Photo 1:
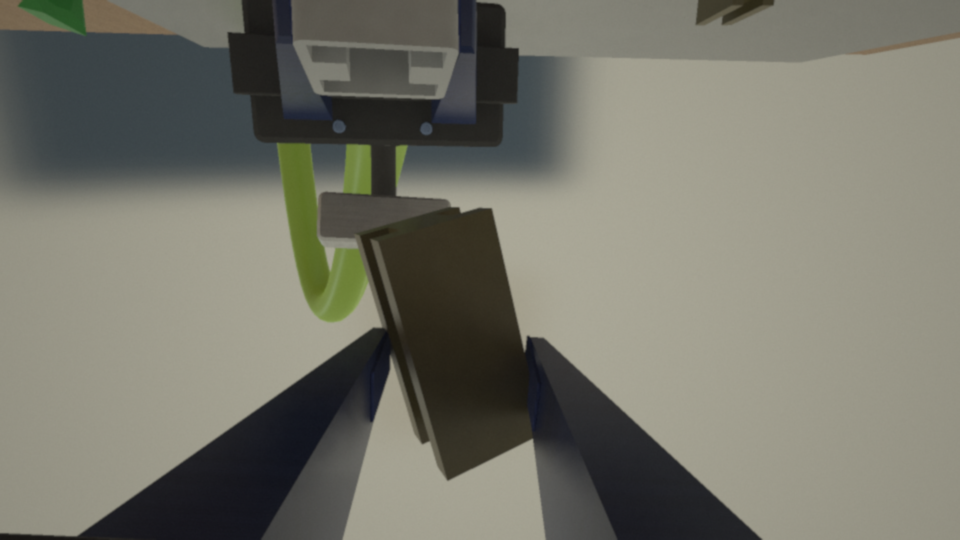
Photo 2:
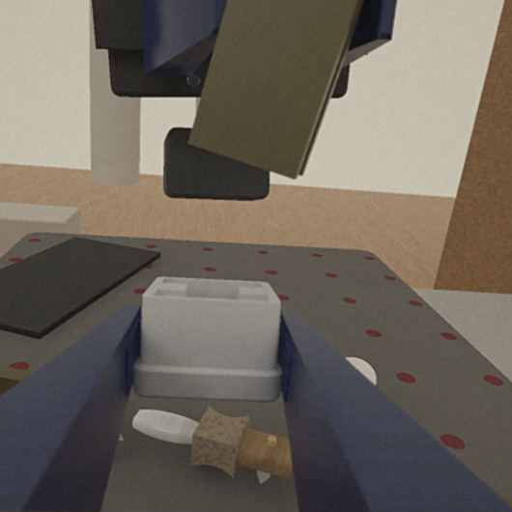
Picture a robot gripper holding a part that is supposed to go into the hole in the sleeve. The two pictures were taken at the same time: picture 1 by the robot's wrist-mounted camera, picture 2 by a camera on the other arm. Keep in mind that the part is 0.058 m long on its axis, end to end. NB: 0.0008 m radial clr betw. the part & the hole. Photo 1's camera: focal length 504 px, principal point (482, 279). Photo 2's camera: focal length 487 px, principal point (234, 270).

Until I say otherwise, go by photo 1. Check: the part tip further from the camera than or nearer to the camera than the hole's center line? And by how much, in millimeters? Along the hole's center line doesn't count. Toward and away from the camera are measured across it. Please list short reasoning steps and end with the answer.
Photo 1: tip at (418, 221), hole at (379, 74)
Photo 2: tip at (250, 160), hole at (212, 288)
Let g be the gap along the axis, d the offset away from photo 1's camera, and s the offset to the right in photo 1
s ≈ 8.1 mm
In photo 1 it looks 31.9 mm out along the axis: 0.94 g + 0.34 d - 0.01 s = 31.9
In photo 2 it looks 33.3 mm out along the axis: 0.99 g - 0.17 d = 33.3
Solving: g = 33.8 mm, d = 0.7 mm
Answer: Further, 0.7 mm
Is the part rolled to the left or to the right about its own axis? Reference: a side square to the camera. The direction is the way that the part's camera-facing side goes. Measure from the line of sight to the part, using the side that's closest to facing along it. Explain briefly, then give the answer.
Across its tip, its midline runs from (364, 237) to (468, 207)
Square to the camera, that would run from (363, 235) to (472, 208)
So it's rolled about 16° to the right
Answer: Right
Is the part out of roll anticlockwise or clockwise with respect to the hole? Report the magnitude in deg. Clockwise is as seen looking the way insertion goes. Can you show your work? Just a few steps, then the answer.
Across its tip, its midline runs from (364, 237) to (468, 207)
Matched to the hole, that would run from (363, 236) to (472, 207)
So it's rolled about 13° clockwise
Answer: Clockwise, 13 degrees
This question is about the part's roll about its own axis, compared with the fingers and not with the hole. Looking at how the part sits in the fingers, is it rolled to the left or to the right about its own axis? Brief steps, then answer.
Across its tip, its midline runs from (364, 237) to (468, 207)
Square in the fingers, that would run from (364, 234) to (473, 208)
So it's rolled about 24° to the right
Answer: Right
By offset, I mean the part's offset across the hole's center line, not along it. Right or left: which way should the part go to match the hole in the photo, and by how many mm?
Left, 8.1 mm
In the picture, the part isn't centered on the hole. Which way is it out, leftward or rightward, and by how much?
Rightward, 8.1 mm
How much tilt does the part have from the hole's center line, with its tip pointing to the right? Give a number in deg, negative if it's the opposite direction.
-14
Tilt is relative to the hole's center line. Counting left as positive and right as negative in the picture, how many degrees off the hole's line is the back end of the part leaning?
-14°
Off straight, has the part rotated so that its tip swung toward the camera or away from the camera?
Toward the camera
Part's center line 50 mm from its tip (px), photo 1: (468, 407)
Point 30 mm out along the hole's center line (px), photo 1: (383, 205)
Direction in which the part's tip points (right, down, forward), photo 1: [-0.23, -0.94, -0.25]
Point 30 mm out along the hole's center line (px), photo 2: (218, 173)
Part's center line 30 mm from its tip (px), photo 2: (289, 38)
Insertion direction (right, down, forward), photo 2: [-0.06, 0.99, 0.13]
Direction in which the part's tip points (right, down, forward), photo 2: [-0.30, 0.91, 0.28]
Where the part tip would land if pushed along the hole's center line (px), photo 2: (243, 290)
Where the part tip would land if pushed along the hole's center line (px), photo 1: (415, 76)
